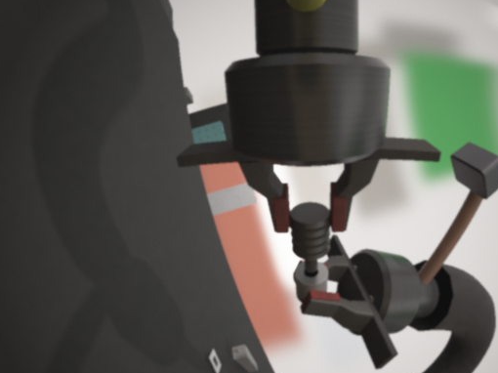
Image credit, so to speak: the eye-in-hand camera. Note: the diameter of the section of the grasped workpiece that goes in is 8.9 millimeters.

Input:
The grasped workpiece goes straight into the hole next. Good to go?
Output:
Yes. It's lined up and straight, so slide it straight in.

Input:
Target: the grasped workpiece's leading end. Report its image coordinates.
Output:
(311, 267)

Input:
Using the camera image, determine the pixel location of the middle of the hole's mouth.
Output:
(311, 271)

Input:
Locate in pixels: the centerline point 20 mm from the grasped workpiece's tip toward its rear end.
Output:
(310, 245)

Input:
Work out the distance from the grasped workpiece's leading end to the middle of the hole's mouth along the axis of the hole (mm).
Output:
3.9

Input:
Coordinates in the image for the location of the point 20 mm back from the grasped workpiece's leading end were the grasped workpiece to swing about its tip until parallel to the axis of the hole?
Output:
(310, 245)
